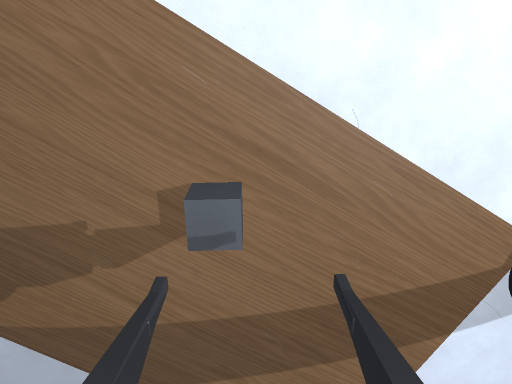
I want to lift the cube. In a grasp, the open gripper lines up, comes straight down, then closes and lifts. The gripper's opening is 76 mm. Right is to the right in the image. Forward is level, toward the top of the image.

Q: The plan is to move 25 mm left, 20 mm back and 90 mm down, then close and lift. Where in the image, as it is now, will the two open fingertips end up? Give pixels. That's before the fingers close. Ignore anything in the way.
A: (162, 236) and (269, 235)

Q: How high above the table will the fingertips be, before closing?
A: 23 mm

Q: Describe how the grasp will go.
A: It's held firmly, and lifts cleanly.
